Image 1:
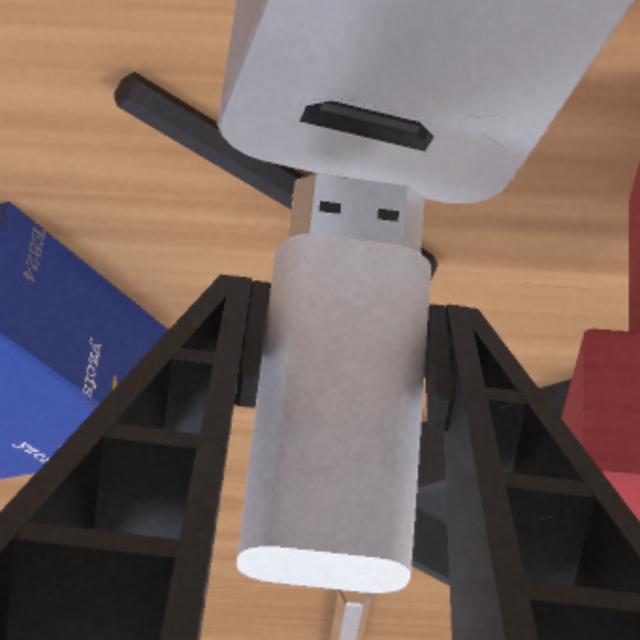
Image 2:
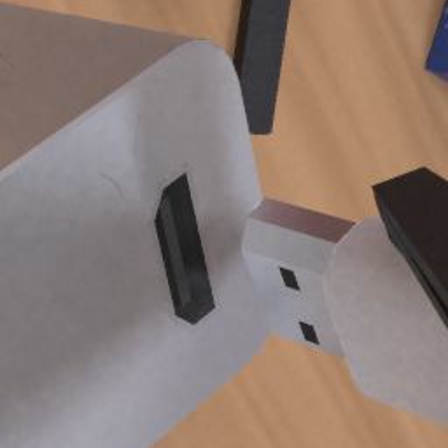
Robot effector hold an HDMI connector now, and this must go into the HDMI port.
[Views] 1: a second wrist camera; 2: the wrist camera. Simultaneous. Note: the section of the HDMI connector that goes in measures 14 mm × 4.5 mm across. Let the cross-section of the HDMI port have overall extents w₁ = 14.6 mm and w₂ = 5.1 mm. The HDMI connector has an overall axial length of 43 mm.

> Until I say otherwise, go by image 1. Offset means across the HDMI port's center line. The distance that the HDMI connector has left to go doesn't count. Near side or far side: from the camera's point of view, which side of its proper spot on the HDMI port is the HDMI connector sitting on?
Far side
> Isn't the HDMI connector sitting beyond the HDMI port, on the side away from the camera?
Yes
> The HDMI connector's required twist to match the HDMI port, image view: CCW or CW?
CW
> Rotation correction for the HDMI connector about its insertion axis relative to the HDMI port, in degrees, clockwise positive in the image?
+10
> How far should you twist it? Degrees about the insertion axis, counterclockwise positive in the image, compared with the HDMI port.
-10
